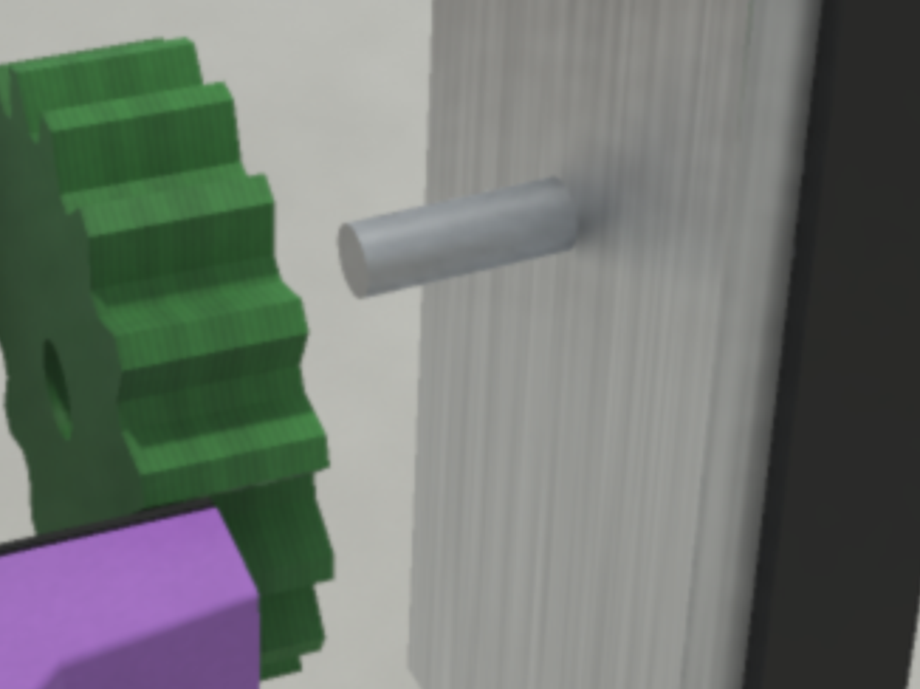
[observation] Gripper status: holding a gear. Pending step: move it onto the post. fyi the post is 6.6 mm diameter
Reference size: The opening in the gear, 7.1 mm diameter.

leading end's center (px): [228, 354]
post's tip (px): [352, 261]
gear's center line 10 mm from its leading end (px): [86, 383]
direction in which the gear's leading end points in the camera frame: [0.91, -0.19, 0.38]
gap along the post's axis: 24.9 mm
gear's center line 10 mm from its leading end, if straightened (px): [89, 387]
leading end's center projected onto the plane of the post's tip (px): [554, 277]
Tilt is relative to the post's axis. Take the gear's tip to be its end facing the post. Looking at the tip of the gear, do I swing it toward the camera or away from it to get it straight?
Away
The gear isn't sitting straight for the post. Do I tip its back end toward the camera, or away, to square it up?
Toward
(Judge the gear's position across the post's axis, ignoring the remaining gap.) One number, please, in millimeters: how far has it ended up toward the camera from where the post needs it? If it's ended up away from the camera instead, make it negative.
+42.6 mm
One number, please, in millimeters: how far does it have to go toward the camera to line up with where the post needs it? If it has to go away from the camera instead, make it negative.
-42.6 mm
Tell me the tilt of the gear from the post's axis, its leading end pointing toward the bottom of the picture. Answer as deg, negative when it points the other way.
2
